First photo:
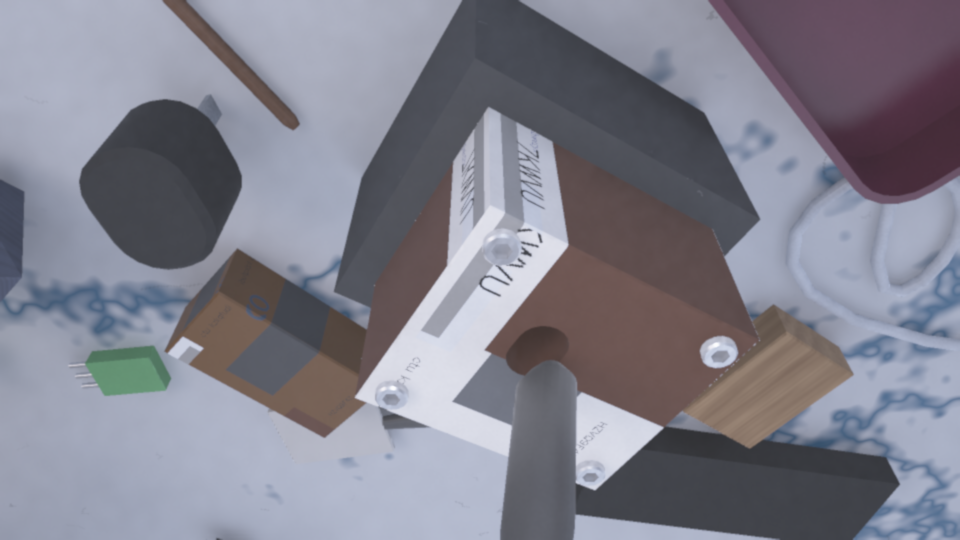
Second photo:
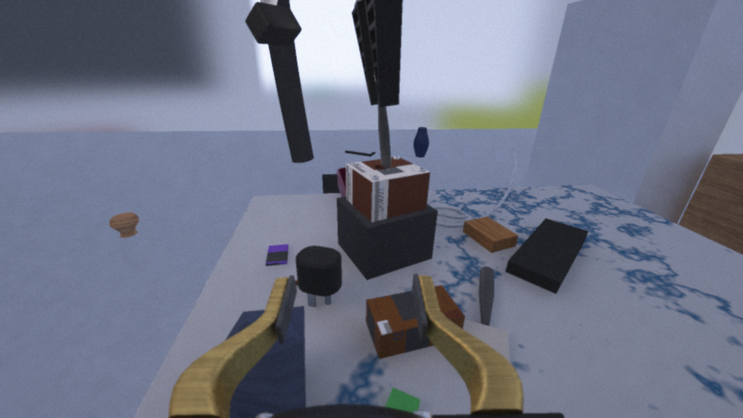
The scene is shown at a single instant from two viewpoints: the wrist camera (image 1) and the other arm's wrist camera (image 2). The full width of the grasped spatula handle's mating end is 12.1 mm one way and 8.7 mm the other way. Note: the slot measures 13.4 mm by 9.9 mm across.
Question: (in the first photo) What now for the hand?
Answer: Swing the grasped spatula handle's rear end 6.1° right and 4.4° to the far side, pivoting on its leading end. Roll it 17.2° counterclockwise, as seen from its rear end. Shift the grasped spatula handle 1.5 mm left and 5.3 mm to the near side. Then guide it straight in.
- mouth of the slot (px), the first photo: [537, 351]
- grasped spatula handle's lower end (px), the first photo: [546, 373]
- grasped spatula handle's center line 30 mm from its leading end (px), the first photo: [538, 499]
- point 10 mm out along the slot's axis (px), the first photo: [540, 391]
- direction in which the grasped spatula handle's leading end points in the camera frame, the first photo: [0.11, -0.55, 0.83]
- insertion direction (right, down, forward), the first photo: [0.00, -0.61, 0.79]
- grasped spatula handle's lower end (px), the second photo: [386, 167]
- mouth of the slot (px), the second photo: [380, 167]
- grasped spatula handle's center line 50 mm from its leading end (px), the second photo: [382, 111]
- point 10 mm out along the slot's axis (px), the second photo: [380, 156]
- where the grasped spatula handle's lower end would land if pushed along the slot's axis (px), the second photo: [386, 167]
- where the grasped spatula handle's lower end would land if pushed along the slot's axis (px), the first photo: [546, 371]
